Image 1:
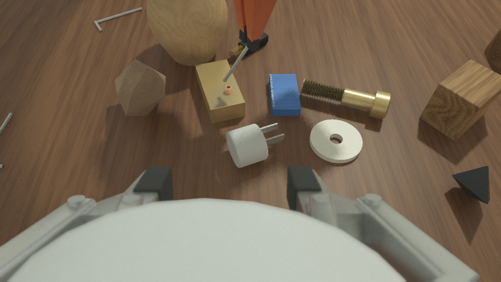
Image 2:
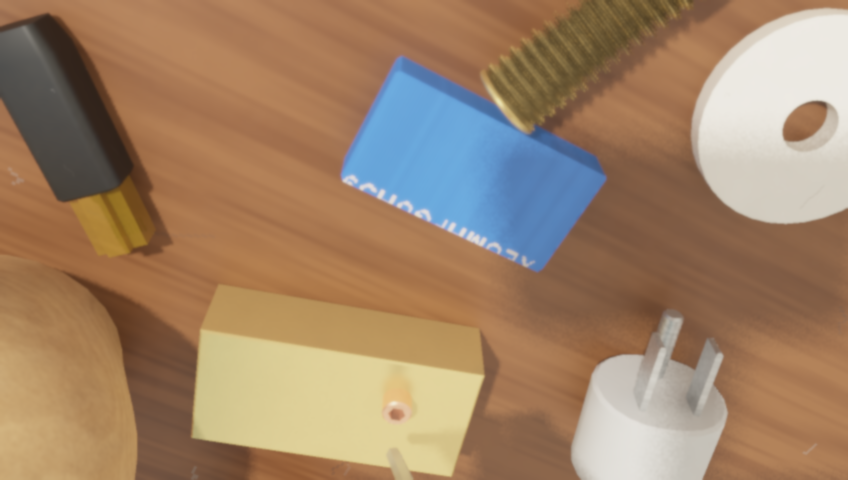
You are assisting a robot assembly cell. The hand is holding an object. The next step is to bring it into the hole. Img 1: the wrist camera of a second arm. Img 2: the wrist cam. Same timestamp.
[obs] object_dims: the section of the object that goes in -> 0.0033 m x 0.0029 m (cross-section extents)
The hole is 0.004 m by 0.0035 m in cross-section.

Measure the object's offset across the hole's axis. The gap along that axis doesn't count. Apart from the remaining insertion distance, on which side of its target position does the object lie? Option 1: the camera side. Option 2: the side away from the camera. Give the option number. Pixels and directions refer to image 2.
2
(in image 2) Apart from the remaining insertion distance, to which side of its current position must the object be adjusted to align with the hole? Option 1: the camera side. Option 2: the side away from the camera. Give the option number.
1
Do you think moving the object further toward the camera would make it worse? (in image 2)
No
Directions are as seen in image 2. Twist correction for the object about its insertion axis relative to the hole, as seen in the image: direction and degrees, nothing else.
clockwise 12°
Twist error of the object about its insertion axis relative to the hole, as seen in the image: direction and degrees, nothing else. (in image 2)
counterclockwise 12°
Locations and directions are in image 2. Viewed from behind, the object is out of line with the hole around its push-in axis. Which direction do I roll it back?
Clockwise
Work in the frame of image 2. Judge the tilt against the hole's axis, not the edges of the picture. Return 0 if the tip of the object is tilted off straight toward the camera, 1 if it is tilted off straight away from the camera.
1
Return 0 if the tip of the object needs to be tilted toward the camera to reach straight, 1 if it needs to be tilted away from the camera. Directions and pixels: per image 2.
0
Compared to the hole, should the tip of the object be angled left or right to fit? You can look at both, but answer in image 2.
Right.
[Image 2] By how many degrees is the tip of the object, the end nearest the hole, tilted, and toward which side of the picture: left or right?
6° to the left
